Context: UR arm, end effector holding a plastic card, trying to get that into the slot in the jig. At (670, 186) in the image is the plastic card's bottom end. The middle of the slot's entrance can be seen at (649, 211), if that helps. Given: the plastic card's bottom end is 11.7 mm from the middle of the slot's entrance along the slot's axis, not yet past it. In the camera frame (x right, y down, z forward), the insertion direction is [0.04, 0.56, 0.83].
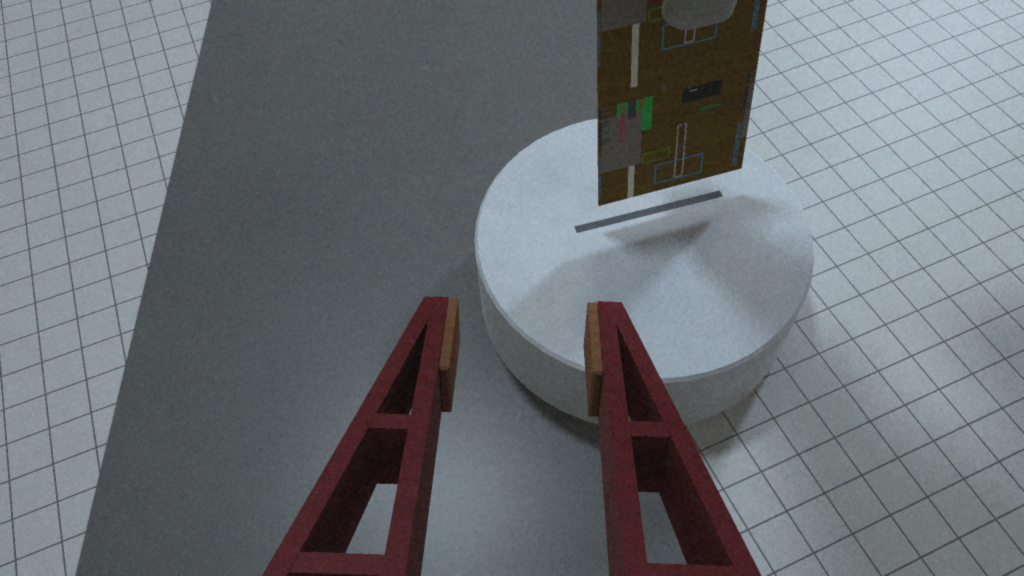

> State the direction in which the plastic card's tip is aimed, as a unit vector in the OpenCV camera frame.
[0.08, 0.70, 0.71]
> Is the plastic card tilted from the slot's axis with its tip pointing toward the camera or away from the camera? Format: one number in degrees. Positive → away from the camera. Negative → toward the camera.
-9
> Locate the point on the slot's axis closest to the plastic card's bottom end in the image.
(652, 190)
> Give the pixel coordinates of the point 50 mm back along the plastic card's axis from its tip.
(680, 57)
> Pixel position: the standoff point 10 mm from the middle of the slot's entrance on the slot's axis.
(652, 193)
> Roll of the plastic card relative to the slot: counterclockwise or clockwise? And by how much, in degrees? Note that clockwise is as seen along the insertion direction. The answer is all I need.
Counterclockwise, 2°
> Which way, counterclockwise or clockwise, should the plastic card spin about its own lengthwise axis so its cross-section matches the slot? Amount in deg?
Clockwise, 2°
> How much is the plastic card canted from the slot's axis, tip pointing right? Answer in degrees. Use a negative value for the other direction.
5
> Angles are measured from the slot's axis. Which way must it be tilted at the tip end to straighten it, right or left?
left
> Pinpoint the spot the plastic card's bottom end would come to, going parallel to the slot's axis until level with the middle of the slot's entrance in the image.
(666, 208)
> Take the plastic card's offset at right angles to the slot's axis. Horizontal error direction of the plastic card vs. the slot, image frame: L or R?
R
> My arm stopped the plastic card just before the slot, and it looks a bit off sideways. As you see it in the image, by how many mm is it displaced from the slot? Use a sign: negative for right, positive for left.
-5.8 mm
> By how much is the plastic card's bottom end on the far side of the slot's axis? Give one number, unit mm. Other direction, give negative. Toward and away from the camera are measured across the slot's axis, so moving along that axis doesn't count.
2.8
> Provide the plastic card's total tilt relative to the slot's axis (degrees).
11°
